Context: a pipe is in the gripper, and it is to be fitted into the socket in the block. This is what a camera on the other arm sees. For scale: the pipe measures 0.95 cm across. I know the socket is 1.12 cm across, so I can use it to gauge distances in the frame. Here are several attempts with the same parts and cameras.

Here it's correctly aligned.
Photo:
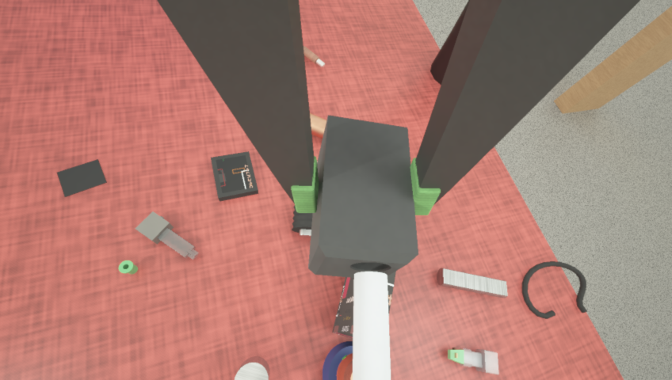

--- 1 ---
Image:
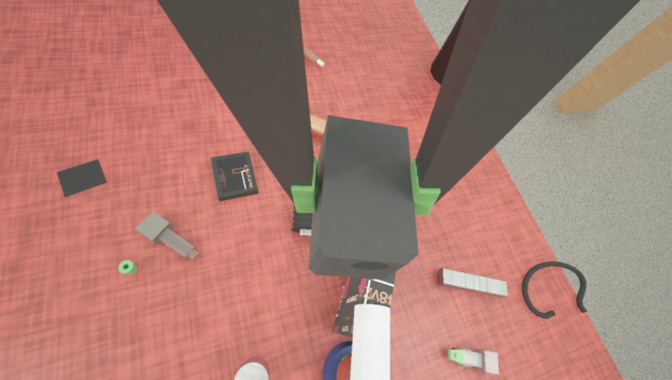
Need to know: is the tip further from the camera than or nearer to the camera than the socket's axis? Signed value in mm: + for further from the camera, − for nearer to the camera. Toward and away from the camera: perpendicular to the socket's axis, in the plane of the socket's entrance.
-1.5
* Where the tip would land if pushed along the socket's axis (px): [371, 266]
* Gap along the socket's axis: 11.3 mm
